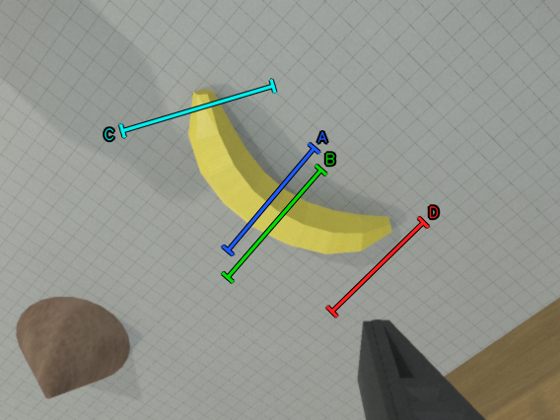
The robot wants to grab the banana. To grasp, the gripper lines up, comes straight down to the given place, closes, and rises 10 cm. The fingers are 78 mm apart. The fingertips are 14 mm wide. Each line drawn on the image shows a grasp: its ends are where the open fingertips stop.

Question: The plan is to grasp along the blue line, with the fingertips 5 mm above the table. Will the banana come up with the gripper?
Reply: Yes.
